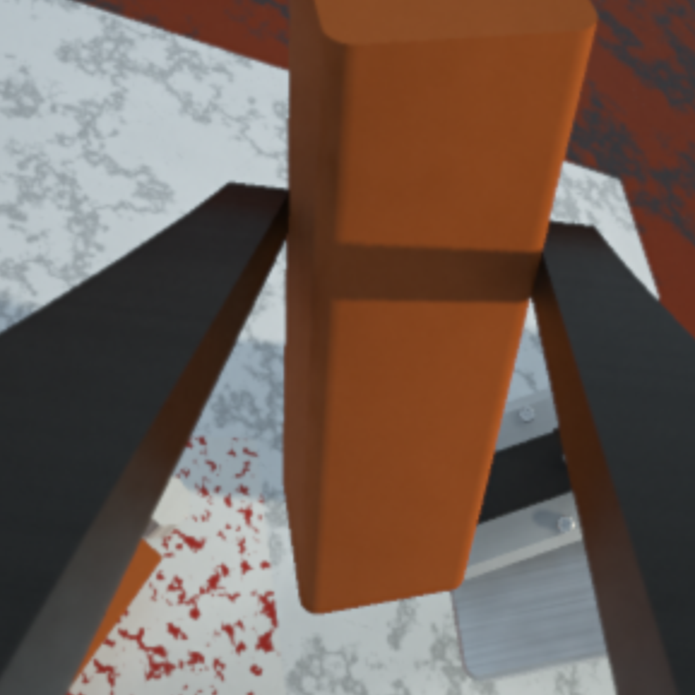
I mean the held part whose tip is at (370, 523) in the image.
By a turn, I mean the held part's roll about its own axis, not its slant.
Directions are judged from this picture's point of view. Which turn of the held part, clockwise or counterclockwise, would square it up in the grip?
clockwise

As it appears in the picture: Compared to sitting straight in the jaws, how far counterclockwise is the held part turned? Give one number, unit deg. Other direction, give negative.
17
